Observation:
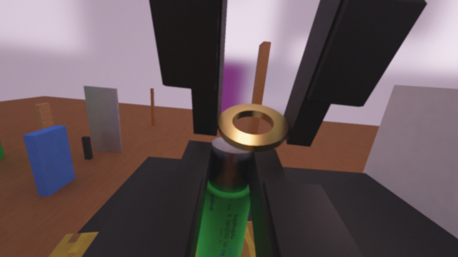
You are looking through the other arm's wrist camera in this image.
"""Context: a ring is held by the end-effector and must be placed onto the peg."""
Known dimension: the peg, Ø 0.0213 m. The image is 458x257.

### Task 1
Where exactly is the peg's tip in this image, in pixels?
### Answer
(233, 144)
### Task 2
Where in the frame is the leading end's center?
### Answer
(252, 128)
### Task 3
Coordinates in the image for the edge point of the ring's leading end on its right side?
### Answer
(286, 131)
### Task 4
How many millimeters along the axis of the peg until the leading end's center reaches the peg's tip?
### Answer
6.9 mm
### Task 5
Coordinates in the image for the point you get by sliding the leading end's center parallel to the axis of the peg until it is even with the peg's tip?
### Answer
(250, 139)
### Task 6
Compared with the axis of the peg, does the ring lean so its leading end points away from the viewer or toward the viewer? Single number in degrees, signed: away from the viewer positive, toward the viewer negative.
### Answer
22.0
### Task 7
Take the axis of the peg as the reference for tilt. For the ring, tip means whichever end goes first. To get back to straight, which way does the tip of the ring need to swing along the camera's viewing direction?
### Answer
Toward the camera
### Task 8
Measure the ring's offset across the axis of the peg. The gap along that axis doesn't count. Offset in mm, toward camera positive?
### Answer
-10.0 mm
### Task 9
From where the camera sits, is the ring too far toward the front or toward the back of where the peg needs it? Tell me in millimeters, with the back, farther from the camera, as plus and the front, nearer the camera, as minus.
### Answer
+10.0 mm
